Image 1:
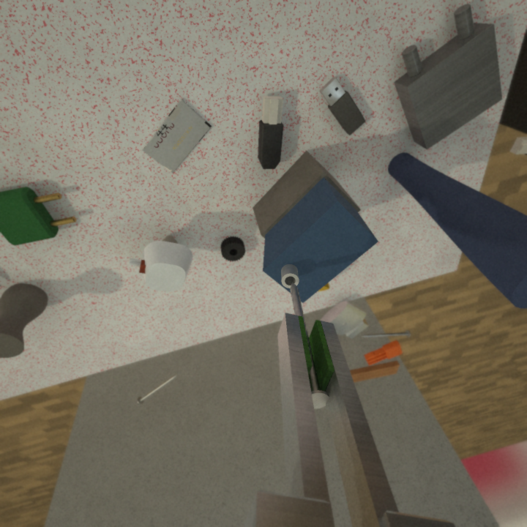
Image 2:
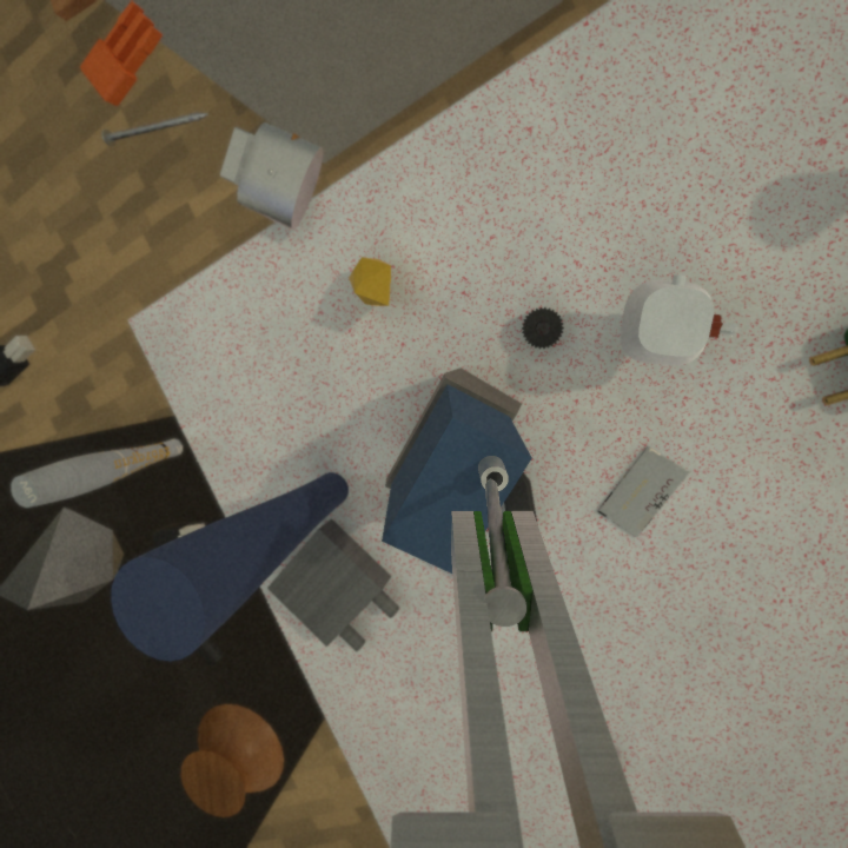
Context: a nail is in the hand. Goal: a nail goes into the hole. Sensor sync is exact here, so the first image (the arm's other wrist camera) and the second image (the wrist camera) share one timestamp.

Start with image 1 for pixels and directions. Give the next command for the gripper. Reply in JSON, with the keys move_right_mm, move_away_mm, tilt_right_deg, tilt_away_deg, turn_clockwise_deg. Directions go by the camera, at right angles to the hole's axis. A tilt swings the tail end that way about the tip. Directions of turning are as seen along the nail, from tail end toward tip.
{"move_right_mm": -1.2, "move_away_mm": -0.7, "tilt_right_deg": -4, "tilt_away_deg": -4, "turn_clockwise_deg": 0}
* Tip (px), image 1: [292, 282]
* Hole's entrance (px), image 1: [290, 280]
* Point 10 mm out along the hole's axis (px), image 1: [291, 291]
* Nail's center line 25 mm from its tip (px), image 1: [298, 313]
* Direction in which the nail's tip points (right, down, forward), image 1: [-0.05, -0.52, 0.85]
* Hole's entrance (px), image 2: [494, 479]
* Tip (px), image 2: [490, 478]
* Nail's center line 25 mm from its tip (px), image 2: [494, 511]
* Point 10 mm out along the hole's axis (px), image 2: [498, 492]
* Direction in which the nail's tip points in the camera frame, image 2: [0.08, -0.26, 0.96]
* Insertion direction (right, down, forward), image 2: [0.00, -0.30, 0.95]
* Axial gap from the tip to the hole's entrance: 0.2 mm
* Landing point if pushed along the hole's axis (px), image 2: [490, 478]
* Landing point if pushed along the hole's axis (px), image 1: [292, 281]

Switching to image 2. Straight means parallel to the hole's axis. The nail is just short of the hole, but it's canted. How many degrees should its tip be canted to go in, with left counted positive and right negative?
+4°

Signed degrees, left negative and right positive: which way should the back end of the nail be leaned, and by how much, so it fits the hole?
+4°
